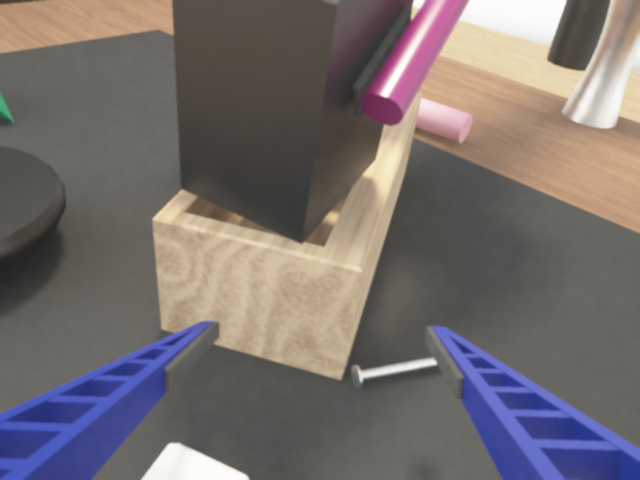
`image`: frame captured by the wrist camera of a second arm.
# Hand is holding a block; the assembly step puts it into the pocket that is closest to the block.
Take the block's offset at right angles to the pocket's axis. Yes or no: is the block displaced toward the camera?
Yes
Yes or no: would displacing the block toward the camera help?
No
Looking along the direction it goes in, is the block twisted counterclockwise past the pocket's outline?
No.
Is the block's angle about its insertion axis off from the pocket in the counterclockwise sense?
No.
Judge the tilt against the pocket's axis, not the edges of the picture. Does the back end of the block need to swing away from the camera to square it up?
Yes
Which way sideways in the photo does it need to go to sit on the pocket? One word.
left
